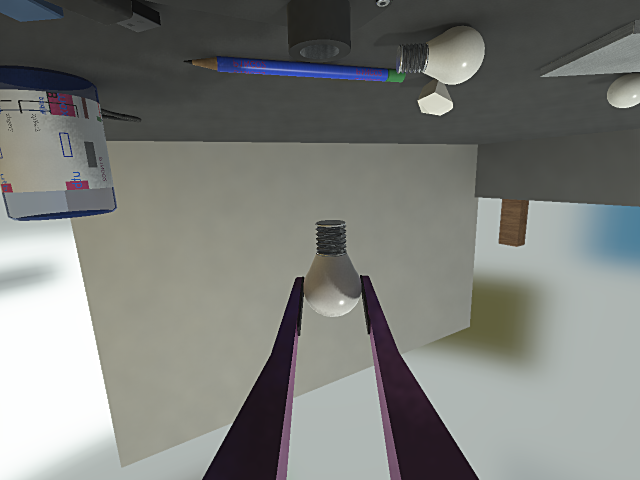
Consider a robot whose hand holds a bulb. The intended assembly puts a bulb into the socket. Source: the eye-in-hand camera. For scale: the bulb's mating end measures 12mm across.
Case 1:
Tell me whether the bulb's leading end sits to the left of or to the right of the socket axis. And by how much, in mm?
right, 2.0 mm
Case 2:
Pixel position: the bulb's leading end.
(330, 222)
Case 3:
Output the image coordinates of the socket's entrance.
(319, 52)
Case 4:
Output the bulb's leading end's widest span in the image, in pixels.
30 px
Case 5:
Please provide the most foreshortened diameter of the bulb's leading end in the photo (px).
5 px
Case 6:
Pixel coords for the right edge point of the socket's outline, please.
(339, 51)
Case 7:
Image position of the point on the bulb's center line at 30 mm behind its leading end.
(332, 296)
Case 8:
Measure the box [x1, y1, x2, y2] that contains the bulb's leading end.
[315, 219, 345, 224]
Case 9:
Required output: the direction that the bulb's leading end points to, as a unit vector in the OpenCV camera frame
[-0.03, -0.98, -0.22]
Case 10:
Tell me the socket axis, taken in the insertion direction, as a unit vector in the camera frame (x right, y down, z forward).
[-0.04, -0.98, -0.21]
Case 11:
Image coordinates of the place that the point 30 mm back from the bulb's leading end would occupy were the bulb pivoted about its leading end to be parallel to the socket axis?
(333, 296)
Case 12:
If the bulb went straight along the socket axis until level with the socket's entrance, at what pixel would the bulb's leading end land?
(325, 51)
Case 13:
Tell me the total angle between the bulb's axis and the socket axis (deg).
1°
